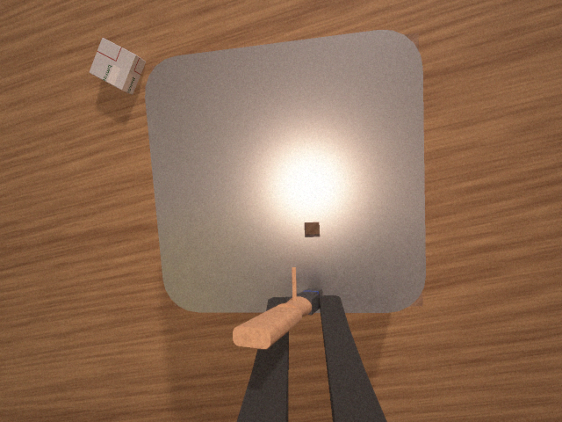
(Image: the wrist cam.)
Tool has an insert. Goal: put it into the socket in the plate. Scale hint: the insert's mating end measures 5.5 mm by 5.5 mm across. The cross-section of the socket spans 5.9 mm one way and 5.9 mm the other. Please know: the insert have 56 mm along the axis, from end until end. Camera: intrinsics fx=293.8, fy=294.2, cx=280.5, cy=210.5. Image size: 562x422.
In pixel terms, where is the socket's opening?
(312, 229)
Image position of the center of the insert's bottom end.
(316, 295)
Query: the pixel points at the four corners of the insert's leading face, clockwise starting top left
(311, 289), (321, 290), (321, 300), (311, 300)
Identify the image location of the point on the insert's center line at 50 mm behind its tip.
(262, 329)
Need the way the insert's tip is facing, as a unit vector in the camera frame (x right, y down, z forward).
[0.36, 0.10, 0.93]
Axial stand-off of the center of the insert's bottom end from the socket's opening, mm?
Hard to tell when looking along the axis: roughly 0 to 8 mm. A side view would help.
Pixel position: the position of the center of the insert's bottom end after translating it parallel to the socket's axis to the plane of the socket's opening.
(316, 292)
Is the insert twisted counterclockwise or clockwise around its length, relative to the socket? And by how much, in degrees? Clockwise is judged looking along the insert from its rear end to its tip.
Counterclockwise, 0.6°
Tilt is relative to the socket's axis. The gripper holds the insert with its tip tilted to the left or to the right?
The tip is tilted to the right.
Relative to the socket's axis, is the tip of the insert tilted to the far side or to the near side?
Far side
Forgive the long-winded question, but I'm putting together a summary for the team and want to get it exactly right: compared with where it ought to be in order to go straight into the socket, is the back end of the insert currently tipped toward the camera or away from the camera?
Toward
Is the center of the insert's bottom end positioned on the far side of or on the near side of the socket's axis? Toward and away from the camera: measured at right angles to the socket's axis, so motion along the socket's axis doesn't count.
Far side
